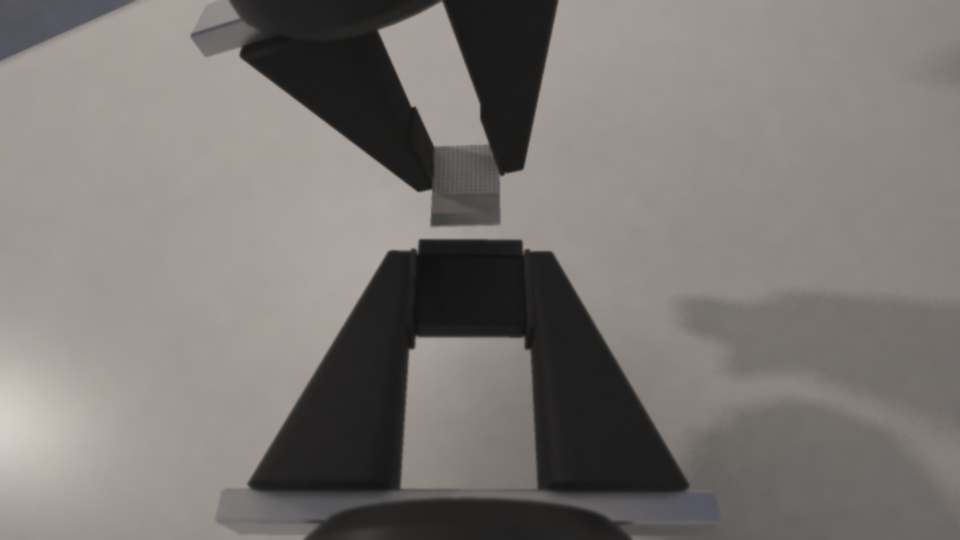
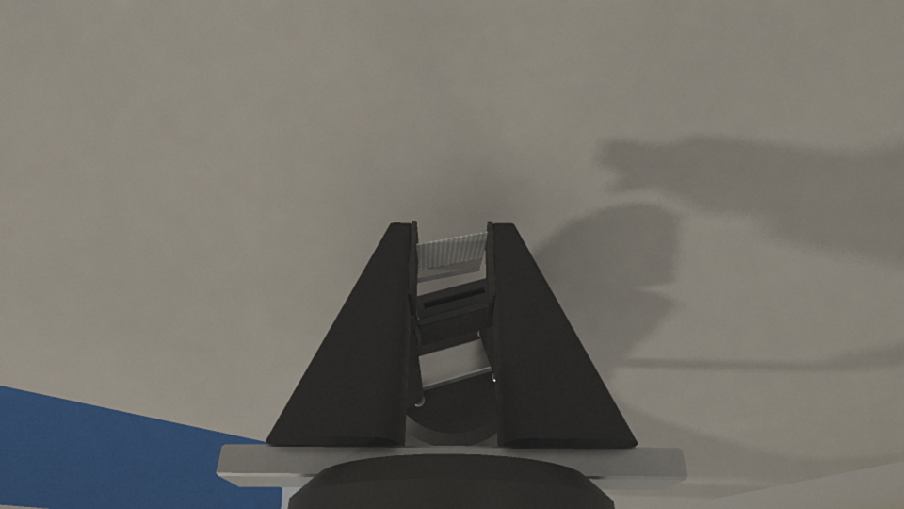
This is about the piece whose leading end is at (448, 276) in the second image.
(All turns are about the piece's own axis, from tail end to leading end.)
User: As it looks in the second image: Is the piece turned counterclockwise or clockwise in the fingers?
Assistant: counterclockwise
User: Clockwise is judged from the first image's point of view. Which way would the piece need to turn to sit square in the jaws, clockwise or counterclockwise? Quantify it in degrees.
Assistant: 13° counterclockwise
